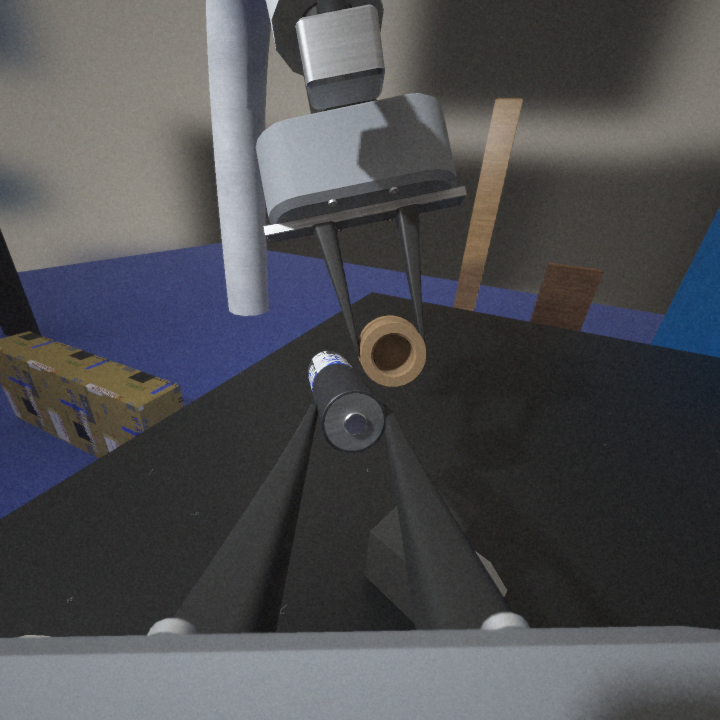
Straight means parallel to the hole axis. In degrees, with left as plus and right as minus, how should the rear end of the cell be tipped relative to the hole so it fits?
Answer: +11°
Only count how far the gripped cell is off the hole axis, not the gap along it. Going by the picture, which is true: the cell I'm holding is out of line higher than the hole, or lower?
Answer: lower
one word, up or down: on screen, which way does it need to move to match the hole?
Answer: up
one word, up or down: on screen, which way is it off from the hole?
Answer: down
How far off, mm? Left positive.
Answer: 34 mm
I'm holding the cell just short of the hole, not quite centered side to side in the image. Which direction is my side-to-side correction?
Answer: Rightward.
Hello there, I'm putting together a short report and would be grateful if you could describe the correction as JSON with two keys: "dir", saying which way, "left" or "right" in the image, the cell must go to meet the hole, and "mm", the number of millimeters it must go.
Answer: {"dir": "right", "mm": 34}
